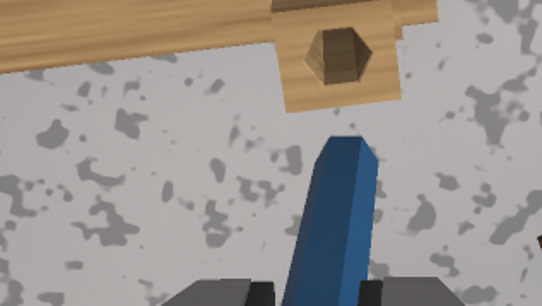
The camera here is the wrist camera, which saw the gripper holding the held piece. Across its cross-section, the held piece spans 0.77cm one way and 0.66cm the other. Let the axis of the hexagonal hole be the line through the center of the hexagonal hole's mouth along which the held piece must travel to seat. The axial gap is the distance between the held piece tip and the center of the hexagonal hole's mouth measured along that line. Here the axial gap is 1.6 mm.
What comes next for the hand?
Tilt the held piece's tail end 5° right and 4° away from the camera, pivoting on its tip. Twist it 5° counterclockwise, as seen from its tail end. Move the held piece 13 mm toward the camera. Then push it straight in.
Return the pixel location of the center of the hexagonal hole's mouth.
(337, 57)
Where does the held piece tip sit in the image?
(346, 161)
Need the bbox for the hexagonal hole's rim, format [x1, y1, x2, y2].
[305, 28, 369, 85]
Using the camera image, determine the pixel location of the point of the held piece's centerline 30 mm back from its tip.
(325, 288)
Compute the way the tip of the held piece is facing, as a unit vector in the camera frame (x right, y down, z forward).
[0.00, -0.31, 0.95]
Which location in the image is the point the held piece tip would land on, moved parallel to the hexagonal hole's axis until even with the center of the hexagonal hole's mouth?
(346, 156)
